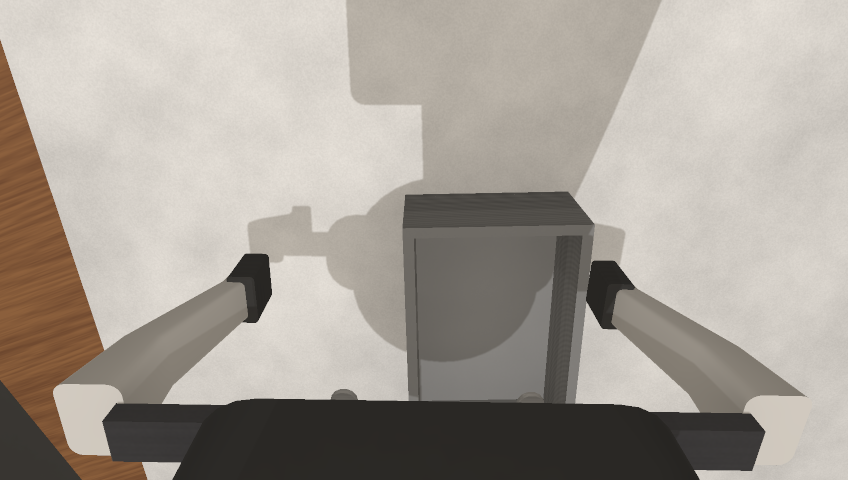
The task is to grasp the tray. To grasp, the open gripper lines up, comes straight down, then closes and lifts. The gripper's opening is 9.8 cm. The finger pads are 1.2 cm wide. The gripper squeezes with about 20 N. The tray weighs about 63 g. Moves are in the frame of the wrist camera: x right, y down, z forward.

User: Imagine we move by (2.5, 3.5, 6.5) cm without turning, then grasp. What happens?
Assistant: It's held firmly, and lifts cleanly.
